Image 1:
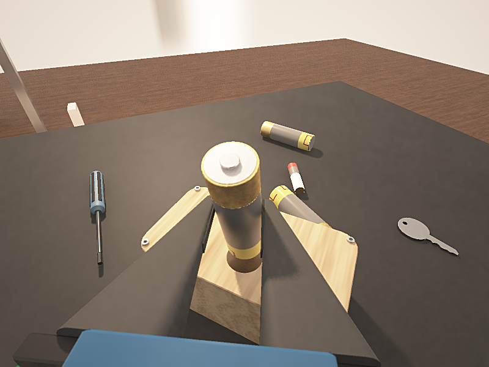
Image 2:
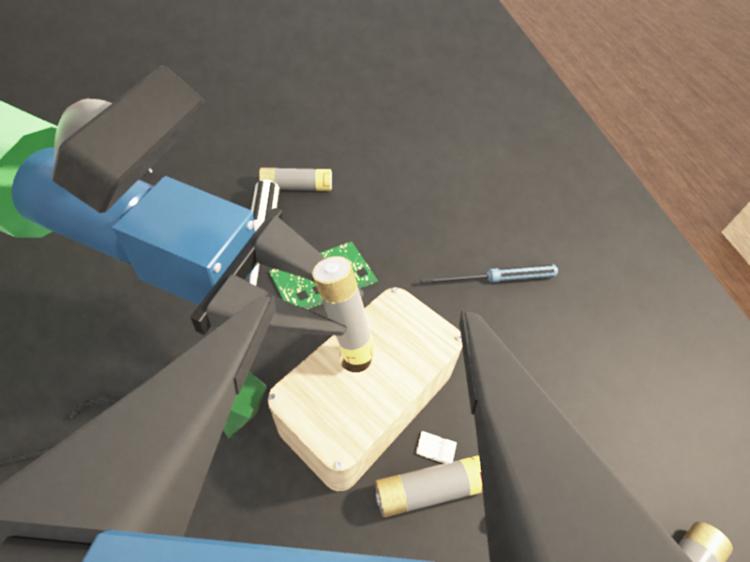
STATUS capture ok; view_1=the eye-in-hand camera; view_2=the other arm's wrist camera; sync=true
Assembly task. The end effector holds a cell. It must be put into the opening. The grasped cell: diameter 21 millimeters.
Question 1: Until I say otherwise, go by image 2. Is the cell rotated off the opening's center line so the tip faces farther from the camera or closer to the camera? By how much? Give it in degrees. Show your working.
Tip at (359, 351)
50 mm back along its center line: (340, 295)
If it were straight, that would be at (360, 306)
The difference has a component of 12.0 px farther from the camera
At about 1.48 px/mm, that's 12.0 / 1.48 = 8.1 mm
Its tail end leans asin(8.1 / 50) = 9° that way, so its tip points closer to the camera
Answer: 9° closer

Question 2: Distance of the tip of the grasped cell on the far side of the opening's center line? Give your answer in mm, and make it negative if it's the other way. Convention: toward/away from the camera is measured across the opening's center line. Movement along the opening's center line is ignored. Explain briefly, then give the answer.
Image 2: tip at (359, 351), opening at (355, 358)
Image 1: tip at (245, 241), opening at (244, 256)
Let g be the gap along the axis, d the offset away from image 2's camera, and s the offset to the right in image 2
s ≈ 2.1 mm
In image 2 it looks 4.3 mm out along the axis: 0.47 g + 0.88 d - 0.01 s = 4.3
In image 1 it looks 8.4 mm out along the axis: 0.58 g - 0.24 d + 0.77 s = 8.4
Solving: g = 11.2 mm, d = -1.1 mm
Answer: -1.1

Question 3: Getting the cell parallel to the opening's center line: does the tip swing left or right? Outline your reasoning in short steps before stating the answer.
Tip at (359, 351)
50 mm back along its center line: (340, 295)
If it were straight, that would be at (360, 306)
The difference has a component of 20.9 px left
At about 1.82 px/mm, that's 20.9 / 1.82 = 11.5 mm
Its tail end leans asin(11.5 / 50) = 13° that way, so its tip points right
Answer: Left
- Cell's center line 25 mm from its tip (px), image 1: (241, 221)
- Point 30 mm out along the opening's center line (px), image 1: (244, 221)
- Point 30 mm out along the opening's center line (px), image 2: (356, 334)
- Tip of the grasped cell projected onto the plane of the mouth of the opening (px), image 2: (358, 359)
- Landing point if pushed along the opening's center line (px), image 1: (245, 253)

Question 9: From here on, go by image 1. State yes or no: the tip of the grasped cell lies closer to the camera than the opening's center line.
No

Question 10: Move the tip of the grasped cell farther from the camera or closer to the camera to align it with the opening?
Closer
